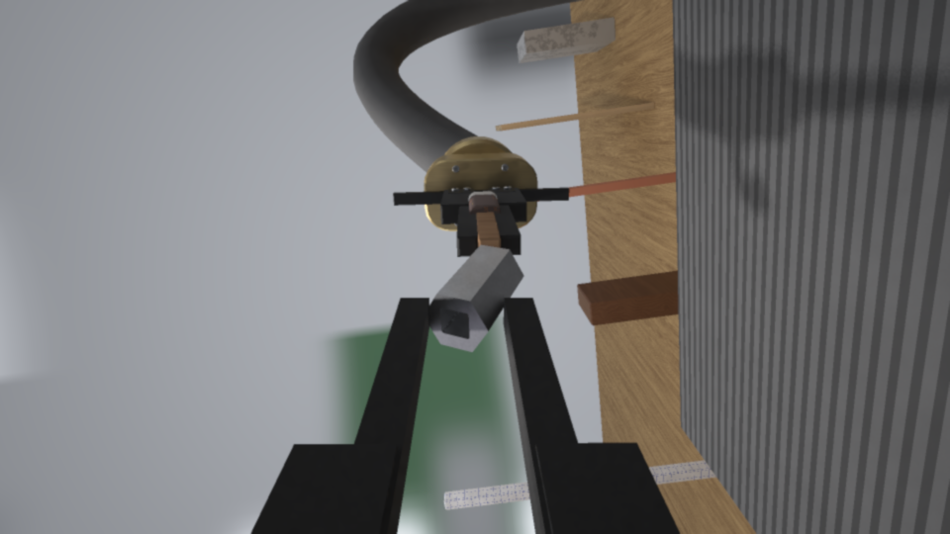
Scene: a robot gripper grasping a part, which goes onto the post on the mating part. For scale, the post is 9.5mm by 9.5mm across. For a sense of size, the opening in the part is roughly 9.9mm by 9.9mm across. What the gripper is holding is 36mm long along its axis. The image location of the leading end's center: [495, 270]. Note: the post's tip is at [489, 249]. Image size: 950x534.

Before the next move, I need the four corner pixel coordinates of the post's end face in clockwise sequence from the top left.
[480, 240], [498, 239], [499, 257], [480, 258]
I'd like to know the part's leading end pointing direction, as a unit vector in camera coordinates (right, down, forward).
[0.39, -0.46, 0.79]
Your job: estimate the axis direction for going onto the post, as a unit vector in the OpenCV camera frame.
[-0.01, -0.32, 0.95]
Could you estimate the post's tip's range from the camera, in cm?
20.0 cm
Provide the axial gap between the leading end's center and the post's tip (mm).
27.0 mm
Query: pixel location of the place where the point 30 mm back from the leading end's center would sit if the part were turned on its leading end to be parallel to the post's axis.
[501, 301]
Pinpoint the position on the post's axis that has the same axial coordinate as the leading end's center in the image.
[492, 269]
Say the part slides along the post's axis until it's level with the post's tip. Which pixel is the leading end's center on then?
[492, 249]
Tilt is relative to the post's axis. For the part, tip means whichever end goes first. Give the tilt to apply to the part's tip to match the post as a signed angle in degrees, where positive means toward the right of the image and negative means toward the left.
-25°
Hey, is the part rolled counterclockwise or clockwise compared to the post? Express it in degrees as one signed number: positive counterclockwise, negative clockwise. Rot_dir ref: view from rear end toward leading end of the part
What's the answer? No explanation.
-2
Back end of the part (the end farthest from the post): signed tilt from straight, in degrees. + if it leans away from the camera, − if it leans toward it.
7°
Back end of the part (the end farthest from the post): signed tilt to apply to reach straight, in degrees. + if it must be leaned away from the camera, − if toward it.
-7°
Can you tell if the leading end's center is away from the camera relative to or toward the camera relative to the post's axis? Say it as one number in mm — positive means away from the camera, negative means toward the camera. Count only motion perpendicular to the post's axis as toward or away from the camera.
0.4
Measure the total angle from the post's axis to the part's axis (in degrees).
26°
